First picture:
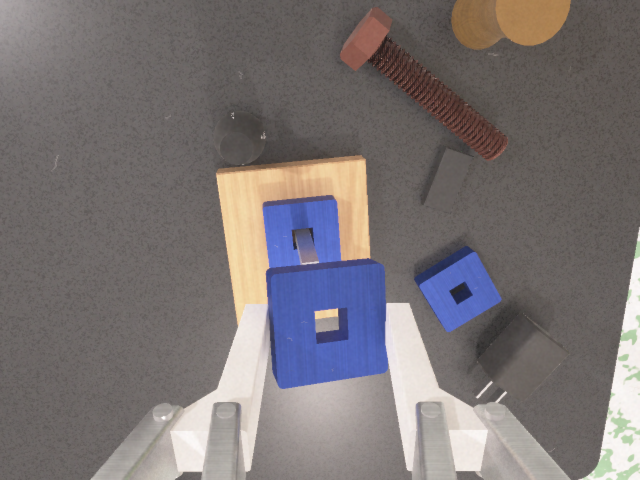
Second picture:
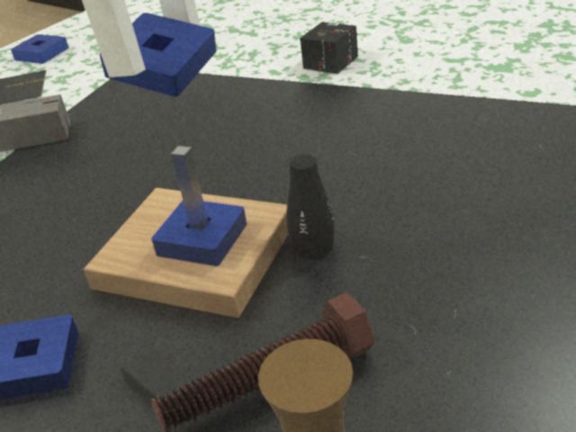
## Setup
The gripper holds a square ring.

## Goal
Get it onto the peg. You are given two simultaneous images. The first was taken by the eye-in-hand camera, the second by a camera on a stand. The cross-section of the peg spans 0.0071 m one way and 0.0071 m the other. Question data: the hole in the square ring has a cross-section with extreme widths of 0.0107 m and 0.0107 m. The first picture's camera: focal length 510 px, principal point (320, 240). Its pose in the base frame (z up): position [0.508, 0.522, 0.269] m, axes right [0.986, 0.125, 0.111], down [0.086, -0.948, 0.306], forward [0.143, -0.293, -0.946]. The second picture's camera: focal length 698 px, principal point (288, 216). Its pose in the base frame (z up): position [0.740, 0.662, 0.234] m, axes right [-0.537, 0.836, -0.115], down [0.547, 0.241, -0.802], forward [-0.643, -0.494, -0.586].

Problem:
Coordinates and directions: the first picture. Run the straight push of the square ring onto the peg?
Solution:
Not yet. Tilt the square ring's tail end 10° to the left and 8° away from the viewer, pivoting on its leading end. Roll it 3° anticlockwise, as seen from its tail end. Then push it straight on.
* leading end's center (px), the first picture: (323, 316)
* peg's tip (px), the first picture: (311, 270)
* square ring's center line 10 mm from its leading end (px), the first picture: (330, 324)
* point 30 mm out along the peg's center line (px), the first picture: (319, 299)
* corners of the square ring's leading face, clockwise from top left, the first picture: (265, 268), (372, 257), (376, 360), (272, 376)
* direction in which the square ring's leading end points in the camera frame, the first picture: [-0.25, -0.12, 0.96]
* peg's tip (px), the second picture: (181, 150)
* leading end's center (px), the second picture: (161, 63)
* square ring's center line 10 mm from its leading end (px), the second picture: (158, 44)
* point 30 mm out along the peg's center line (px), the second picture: (167, 93)
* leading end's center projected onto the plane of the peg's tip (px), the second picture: (182, 150)
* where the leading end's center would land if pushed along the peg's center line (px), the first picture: (310, 268)
